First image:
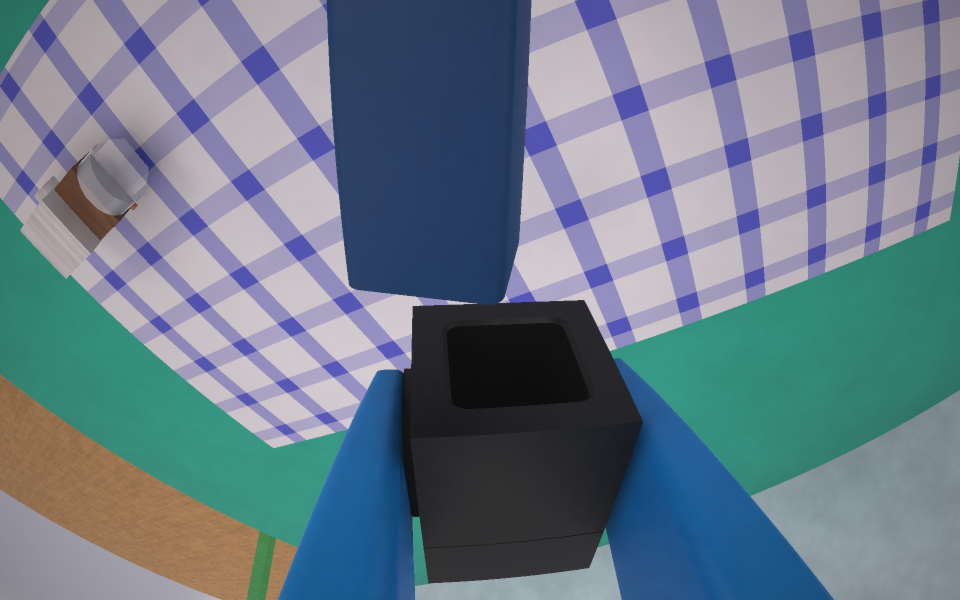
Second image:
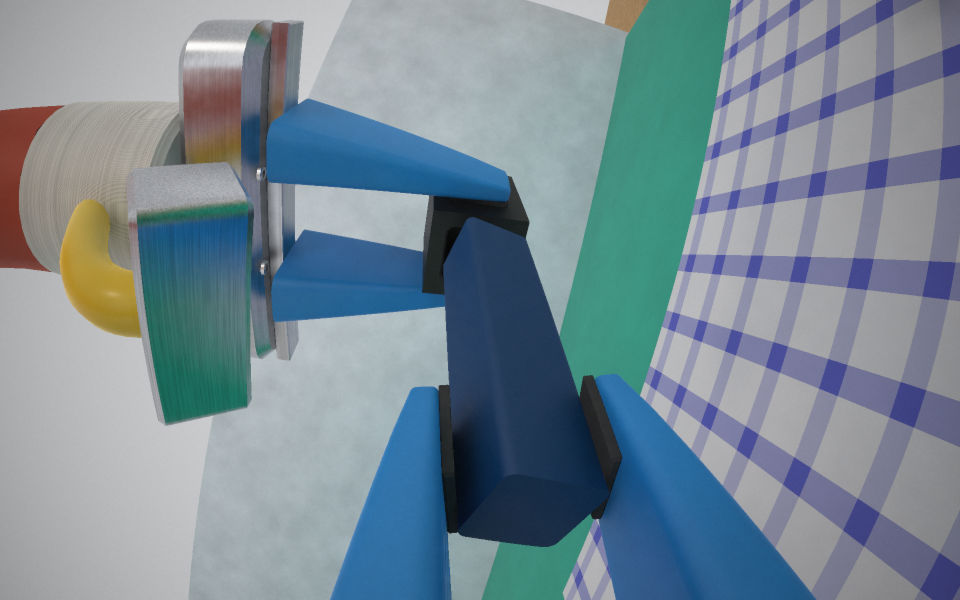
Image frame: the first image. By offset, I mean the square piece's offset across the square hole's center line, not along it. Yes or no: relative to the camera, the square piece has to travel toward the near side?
No
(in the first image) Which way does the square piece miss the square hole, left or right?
left
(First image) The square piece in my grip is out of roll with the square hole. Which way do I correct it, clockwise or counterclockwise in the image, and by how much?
Counterclockwise, by 15.8°.
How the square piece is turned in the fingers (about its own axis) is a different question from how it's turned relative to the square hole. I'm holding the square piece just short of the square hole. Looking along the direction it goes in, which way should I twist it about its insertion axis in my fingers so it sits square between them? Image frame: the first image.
Counterclockwise
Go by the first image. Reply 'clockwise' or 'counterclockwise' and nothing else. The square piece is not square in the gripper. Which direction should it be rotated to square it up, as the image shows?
counterclockwise
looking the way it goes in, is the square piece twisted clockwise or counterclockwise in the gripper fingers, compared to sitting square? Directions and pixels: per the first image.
clockwise
